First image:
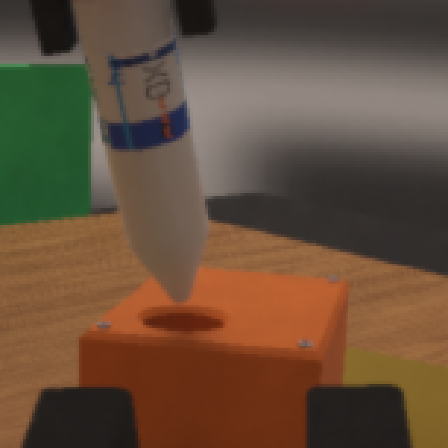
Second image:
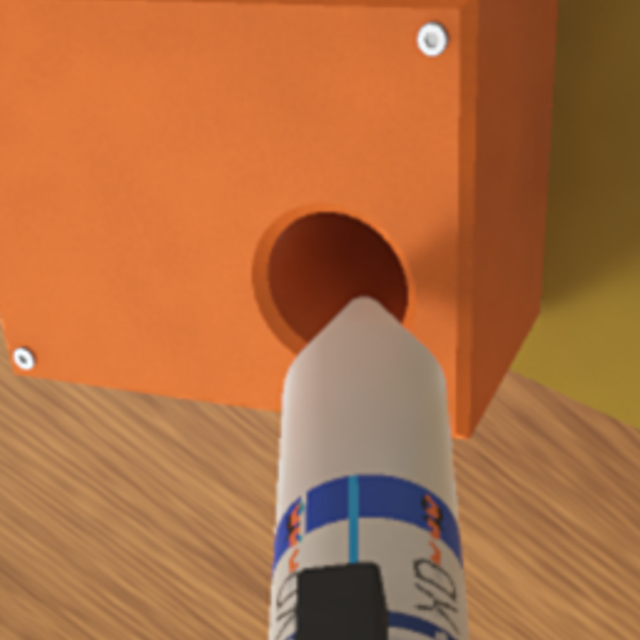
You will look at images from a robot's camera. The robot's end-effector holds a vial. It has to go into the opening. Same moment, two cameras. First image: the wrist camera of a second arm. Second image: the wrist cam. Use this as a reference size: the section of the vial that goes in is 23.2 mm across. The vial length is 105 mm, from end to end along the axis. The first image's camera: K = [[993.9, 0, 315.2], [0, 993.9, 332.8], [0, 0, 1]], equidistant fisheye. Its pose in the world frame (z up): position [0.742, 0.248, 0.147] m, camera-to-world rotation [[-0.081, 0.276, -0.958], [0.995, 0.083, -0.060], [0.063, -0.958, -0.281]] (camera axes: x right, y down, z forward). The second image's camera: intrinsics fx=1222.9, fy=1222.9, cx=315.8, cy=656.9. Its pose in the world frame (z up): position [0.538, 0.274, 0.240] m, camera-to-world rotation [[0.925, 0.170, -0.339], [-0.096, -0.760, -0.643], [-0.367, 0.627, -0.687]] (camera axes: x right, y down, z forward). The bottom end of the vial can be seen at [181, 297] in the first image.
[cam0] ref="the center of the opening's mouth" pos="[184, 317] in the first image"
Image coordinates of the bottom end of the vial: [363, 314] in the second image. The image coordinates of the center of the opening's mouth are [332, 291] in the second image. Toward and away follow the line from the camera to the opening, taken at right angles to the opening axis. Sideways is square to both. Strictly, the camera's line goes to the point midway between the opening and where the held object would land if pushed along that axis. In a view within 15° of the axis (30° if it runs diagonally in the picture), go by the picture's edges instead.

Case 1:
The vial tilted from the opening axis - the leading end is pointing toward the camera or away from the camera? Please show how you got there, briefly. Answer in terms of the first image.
If it were straight, the vial would be seen about 75° from end-on
It's seen about 58° from end-on
Its back end leans 75 - 58 = 17° toward the camera, so its leading end points away from the camera
Answer: away
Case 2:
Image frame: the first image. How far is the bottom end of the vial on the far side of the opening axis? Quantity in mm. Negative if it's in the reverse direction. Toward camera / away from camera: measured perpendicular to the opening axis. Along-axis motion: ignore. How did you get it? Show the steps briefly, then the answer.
The first image: leading end at [181, 297], opening at [184, 317]
The second image: leading end at [363, 314], opening at [332, 291]
Let g be the gap along the axis, d the offset away from the first image's camera, and s the offset to the right in the first image
s ≈ -1.0 mm
In the first image it looks 5.9 mm out along the axis: 0.96 g + 0.27 d = 5.9
In the second image it looks 5.8 mm across the axis (right is positive): -0.59 d - 0.81 s = 5.8
Solving: g = 8.5 mm, d = -8.5 mm
Answer: -8.5
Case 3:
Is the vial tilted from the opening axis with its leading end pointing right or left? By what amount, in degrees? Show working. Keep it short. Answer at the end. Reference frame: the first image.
Leading end at [181, 297]
50 mm back along its center line: [148, 138]
If it were straight, that would be at [187, 121]
The difference has a component of 37.9 px left
At about 3.72 px/mm, that's 37.9 / 3.72 = 10.2 mm
Its back end leans asin(10.2 / 50) = 12° that way, so its leading end points right
Answer: right, 12 degrees
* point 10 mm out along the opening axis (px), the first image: [185, 285]
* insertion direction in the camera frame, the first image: [-0.06, 0.96, 0.28]
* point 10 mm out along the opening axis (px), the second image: [309, 318]
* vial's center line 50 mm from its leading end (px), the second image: [367, 535]
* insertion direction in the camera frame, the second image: [0.37, -0.63, 0.69]
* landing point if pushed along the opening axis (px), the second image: [381, 290]
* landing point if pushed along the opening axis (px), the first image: [180, 325]
